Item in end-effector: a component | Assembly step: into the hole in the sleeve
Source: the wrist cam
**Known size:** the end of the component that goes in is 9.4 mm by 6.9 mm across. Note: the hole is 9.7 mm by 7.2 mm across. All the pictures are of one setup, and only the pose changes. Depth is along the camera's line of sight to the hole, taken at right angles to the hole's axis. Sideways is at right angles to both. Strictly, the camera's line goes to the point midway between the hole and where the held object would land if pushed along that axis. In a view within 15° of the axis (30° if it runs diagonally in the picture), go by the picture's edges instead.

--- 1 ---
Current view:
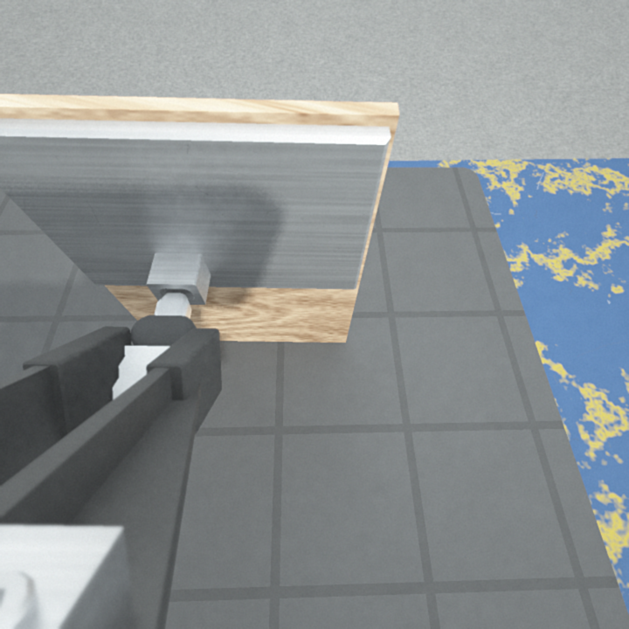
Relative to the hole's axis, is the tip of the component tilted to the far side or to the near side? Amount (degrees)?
0°

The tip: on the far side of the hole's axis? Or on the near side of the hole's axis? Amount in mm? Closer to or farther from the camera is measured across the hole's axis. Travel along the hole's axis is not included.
0.0 mm

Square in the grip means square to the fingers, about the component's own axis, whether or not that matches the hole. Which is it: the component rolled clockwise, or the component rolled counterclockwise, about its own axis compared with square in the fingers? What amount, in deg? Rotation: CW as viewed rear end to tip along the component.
0°

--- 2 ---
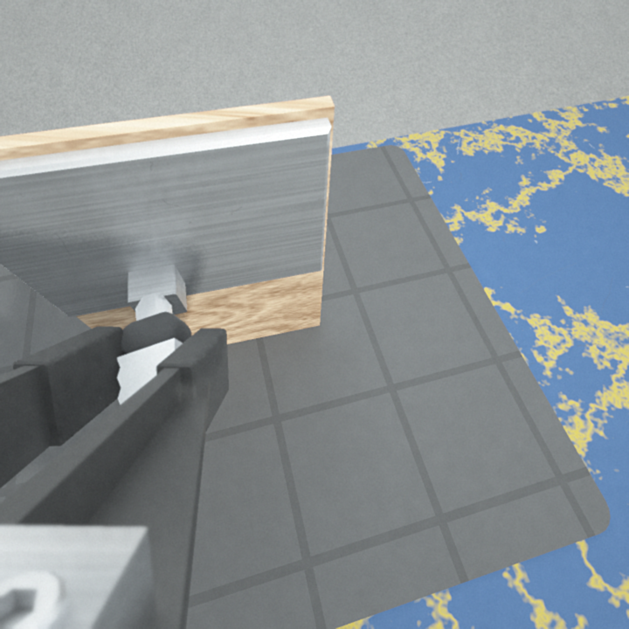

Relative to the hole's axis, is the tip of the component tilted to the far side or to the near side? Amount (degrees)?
0°

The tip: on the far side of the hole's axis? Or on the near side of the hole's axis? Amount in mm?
Near side, 6.1 mm

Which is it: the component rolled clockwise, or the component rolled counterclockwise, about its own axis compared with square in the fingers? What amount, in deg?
Counterclockwise, 11°

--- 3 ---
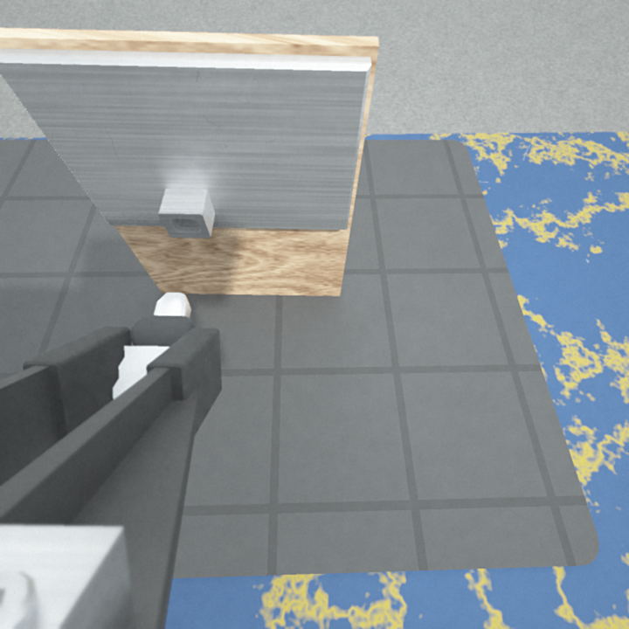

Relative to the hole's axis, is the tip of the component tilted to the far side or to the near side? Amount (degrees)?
0°

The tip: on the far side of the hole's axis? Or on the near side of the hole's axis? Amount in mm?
Near side, 1.1 mm

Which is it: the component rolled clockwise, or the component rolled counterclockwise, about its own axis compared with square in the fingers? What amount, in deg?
0°

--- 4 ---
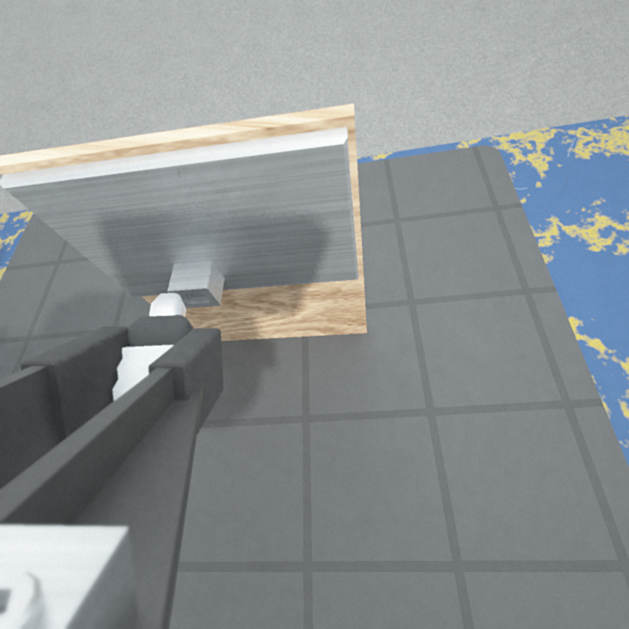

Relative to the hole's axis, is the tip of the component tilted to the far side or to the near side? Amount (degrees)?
Far side, 2°

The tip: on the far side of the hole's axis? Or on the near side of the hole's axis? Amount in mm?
Near side, 11.8 mm

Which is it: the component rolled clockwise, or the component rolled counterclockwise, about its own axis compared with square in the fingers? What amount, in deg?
0°

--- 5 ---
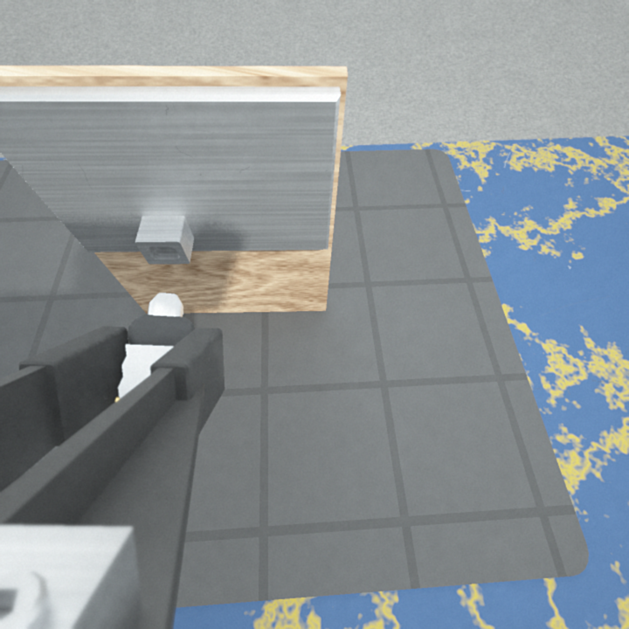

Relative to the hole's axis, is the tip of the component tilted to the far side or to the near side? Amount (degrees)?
Far side, 2°

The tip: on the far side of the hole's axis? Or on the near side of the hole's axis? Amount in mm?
Near side, 5.3 mm

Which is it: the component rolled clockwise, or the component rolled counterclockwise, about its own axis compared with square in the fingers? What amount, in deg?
Clockwise, 18°

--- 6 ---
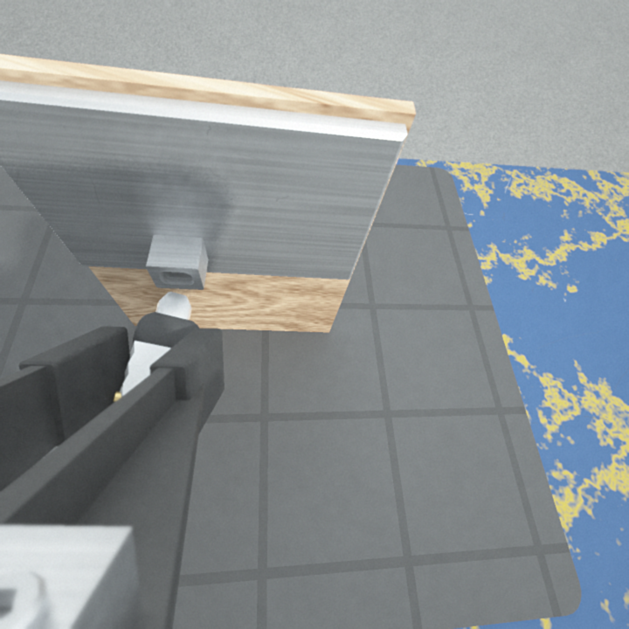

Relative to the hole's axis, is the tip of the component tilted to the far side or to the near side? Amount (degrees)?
0°

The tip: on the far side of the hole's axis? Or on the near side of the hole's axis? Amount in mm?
Far side, 3.6 mm

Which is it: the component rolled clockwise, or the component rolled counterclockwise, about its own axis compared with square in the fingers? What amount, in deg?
Clockwise, 30°
